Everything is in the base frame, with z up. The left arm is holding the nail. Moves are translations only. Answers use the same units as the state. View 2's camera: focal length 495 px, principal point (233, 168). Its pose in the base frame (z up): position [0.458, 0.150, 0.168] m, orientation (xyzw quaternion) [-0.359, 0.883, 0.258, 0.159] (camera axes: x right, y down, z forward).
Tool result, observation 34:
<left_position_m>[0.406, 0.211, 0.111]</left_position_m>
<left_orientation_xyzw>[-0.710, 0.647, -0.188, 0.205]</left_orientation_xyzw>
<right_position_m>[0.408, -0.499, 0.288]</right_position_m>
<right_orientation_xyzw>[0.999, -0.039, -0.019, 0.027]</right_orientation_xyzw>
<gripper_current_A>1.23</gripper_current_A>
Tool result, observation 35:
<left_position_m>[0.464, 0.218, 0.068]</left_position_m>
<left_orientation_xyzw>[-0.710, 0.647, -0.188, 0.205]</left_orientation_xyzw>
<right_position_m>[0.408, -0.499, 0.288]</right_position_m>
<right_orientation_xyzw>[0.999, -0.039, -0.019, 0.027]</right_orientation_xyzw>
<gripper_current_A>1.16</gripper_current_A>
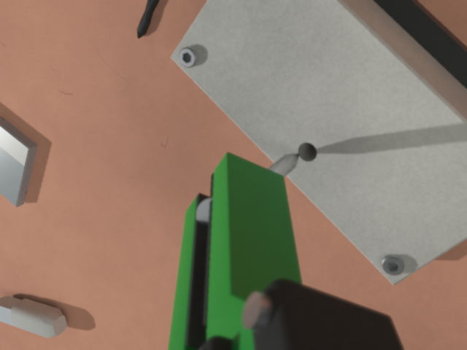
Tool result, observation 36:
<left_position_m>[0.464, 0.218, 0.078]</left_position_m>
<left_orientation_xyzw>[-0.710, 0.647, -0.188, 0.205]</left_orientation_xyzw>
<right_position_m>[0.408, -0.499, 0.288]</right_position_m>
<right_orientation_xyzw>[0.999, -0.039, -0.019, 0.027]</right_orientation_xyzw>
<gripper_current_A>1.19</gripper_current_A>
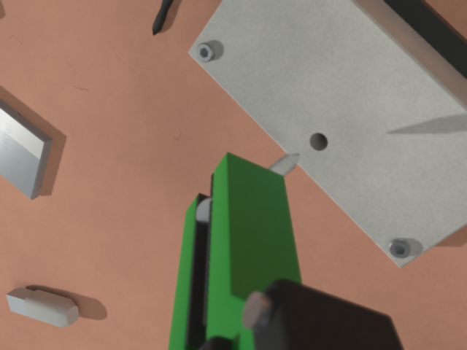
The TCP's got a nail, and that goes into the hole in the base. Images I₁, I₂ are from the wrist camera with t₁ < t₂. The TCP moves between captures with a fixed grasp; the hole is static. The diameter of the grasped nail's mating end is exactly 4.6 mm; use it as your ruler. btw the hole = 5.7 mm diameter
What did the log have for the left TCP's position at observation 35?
[0.464, 0.218, 0.068]
